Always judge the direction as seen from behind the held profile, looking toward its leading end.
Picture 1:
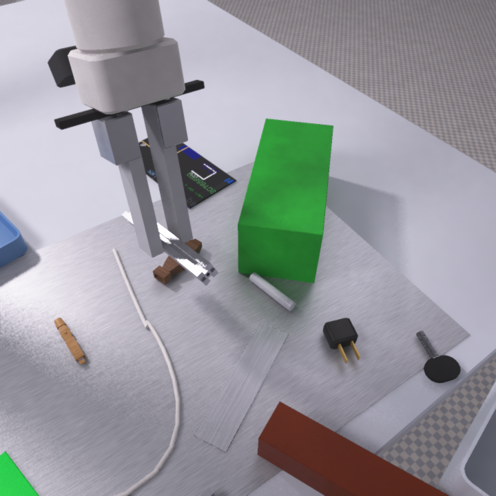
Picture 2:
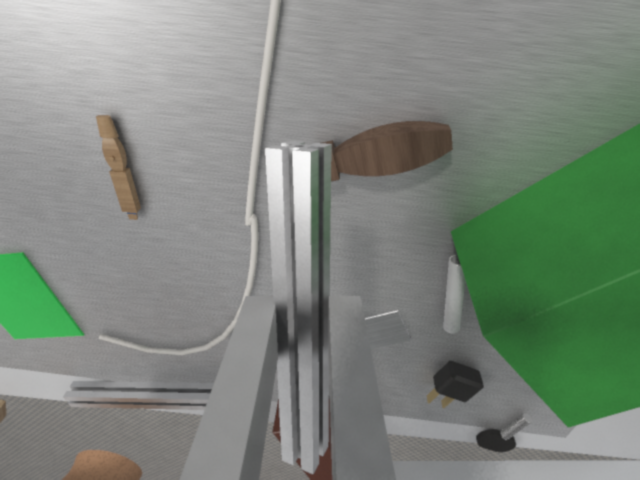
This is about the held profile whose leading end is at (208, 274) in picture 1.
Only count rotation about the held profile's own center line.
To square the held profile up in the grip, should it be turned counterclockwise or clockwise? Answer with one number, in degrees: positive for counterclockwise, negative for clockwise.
26
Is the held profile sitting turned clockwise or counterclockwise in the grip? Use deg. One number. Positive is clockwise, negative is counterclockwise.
26
